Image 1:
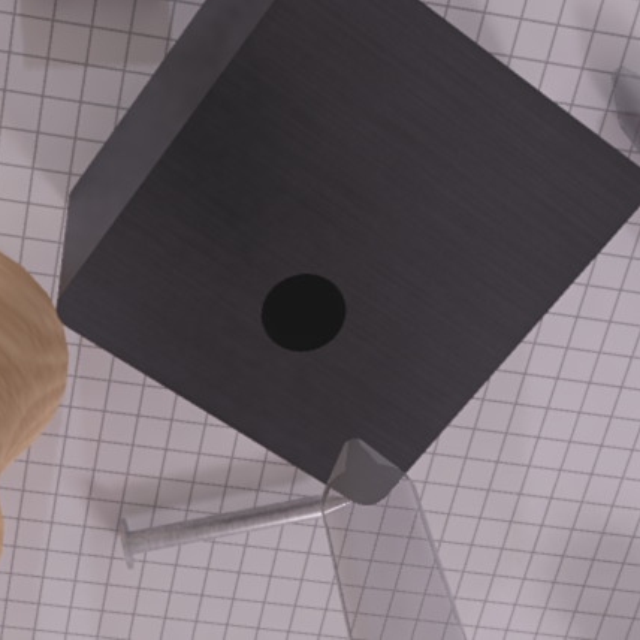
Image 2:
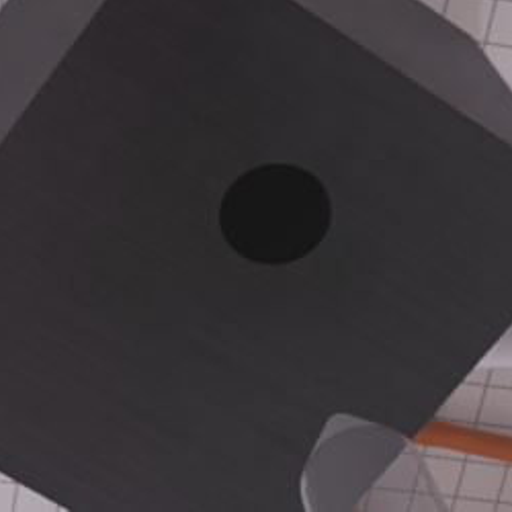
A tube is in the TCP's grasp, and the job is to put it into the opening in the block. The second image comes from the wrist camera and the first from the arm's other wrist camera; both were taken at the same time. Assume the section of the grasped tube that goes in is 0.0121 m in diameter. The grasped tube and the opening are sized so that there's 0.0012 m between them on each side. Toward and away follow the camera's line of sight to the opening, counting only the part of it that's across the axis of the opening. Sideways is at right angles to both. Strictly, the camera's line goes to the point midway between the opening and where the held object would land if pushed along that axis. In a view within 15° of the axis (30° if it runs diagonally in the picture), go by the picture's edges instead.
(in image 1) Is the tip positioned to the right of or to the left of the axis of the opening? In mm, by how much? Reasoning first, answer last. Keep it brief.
Tip at (354, 447), opening at (303, 313)
Gap along the axis ≈ 44.8 mm
Pushed straight in, it lands at (300, 310)
Its miss has a component of 2.0 px left
Scale that way ≈ 5.9 px/mm
Offset = 2.0 / 5.9 = 0.3 mm
=> left, 0.3 mm
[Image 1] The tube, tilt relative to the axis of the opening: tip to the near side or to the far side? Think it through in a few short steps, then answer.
If it were straight, the tube would be seen about 33° from end-on
It's seen about 39° from end-on
Its rear end leans 39 - 33 = 6° to the far side, so its tip points to the near side
=> near side
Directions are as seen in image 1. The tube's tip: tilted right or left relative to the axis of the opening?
right
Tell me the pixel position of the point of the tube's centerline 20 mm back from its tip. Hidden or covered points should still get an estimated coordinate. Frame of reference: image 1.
(383, 554)
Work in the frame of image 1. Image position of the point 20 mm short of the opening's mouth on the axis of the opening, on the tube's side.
(324, 366)
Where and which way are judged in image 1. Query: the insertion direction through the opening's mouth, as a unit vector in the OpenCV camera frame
[-0.04, -0.34, 0.94]
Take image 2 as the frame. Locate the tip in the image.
(340, 427)
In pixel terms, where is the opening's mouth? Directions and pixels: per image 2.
(275, 214)
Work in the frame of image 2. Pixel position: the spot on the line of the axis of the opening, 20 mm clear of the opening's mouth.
(298, 295)
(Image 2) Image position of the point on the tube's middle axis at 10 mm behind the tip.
(362, 479)
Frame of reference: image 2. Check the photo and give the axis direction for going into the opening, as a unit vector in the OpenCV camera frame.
[-0.04, -0.31, 0.95]
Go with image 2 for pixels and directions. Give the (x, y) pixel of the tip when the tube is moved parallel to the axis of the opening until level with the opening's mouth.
(279, 218)
